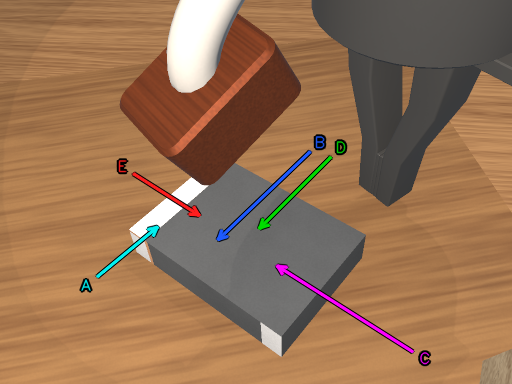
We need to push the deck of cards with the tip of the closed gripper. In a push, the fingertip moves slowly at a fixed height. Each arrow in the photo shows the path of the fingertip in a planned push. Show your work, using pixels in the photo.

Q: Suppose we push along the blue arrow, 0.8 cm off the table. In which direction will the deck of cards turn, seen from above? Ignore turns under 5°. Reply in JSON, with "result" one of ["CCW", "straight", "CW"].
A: Center of mass: [246, 243]
Path: [309, 152] to [218, 239]
Looking along the push, its line passes 1.2 cm right of the center of mass.
Pushing on the right turns it counterclockwise.
Answer: {"result": "CCW"}
